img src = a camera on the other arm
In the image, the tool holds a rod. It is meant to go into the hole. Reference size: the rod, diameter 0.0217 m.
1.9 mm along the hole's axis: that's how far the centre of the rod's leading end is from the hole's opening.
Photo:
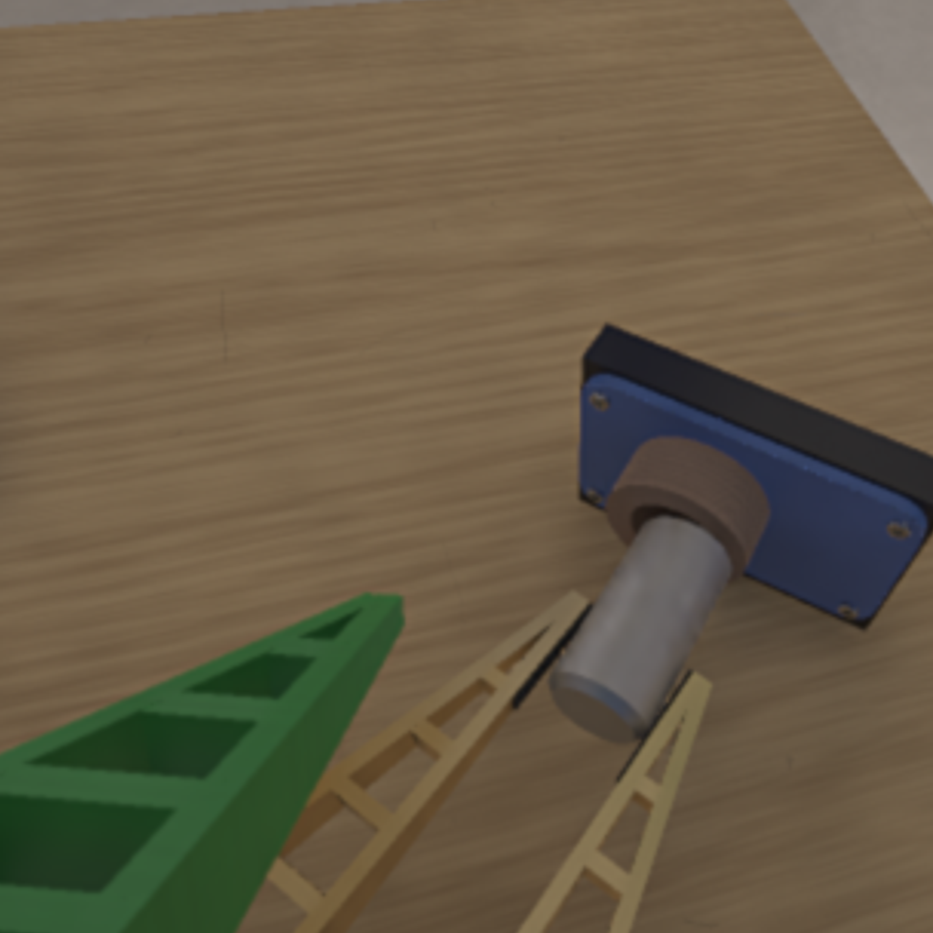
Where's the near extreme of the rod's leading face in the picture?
(700, 526)

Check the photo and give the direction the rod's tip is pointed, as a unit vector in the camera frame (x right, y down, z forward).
[0.45, -0.67, 0.59]

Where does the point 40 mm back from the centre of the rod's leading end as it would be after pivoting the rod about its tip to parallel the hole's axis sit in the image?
(605, 705)

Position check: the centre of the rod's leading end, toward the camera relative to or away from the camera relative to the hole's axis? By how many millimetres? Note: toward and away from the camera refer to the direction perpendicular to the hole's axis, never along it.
Toward, 3.3 mm

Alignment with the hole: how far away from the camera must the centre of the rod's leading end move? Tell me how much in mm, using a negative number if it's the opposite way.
3.3

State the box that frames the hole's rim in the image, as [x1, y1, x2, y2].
[630, 504, 719, 567]

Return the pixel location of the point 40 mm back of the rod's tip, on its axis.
(602, 698)

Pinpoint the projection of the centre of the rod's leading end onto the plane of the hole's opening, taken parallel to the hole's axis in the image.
(692, 539)

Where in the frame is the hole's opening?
(673, 537)

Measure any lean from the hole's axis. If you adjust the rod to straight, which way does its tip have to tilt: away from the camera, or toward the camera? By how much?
Toward the camera, 3 degrees

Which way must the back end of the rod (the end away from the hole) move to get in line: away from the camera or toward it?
Away from the camera

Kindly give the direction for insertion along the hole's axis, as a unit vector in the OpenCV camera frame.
[0.44, -0.71, 0.55]

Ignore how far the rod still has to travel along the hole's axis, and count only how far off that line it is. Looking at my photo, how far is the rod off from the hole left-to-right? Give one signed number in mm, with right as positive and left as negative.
+3.9 mm

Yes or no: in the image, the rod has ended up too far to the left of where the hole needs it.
No

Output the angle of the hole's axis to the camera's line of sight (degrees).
61 deg

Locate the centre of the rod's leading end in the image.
(689, 545)
